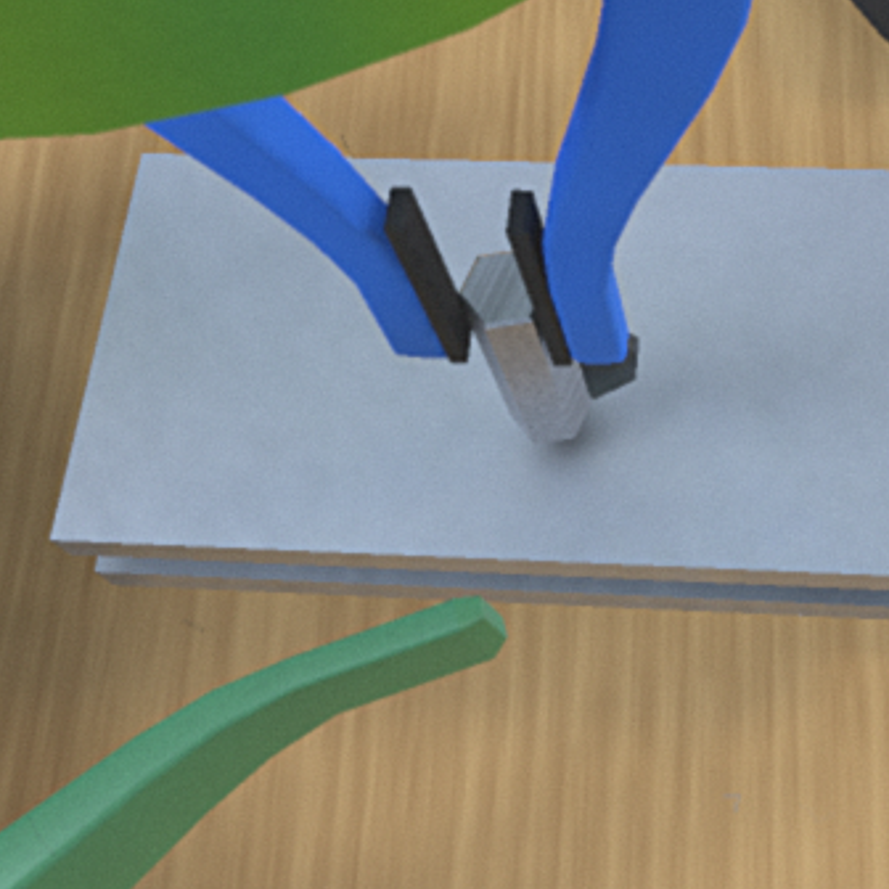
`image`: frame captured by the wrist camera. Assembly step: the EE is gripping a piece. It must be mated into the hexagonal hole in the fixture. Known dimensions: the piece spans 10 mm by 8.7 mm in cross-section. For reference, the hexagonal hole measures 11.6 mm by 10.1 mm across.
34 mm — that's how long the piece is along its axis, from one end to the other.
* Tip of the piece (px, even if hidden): (551, 409)
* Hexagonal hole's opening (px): (598, 357)
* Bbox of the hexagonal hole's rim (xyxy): [557, 318, 639, 397]
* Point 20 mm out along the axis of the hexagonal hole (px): (577, 286)
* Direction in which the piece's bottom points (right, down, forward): [0.06, 0.41, 0.91]
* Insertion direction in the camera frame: [0.06, 0.41, 0.91]
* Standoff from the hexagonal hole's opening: 0.0041 m
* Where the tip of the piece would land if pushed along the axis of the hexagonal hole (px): (556, 422)
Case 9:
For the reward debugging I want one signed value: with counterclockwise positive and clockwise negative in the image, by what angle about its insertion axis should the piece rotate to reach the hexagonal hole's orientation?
18°
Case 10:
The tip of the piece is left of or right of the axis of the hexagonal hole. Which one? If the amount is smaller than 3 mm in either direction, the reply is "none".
Left
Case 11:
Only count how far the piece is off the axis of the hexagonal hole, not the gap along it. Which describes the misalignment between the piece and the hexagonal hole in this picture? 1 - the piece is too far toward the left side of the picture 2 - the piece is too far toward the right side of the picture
1
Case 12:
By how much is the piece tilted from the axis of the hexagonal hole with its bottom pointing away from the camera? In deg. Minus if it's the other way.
0
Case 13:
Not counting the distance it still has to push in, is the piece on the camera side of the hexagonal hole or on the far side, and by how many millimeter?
On the camera side, 6.6 mm.
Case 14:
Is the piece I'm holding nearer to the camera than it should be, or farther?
It's nearer than it should be.
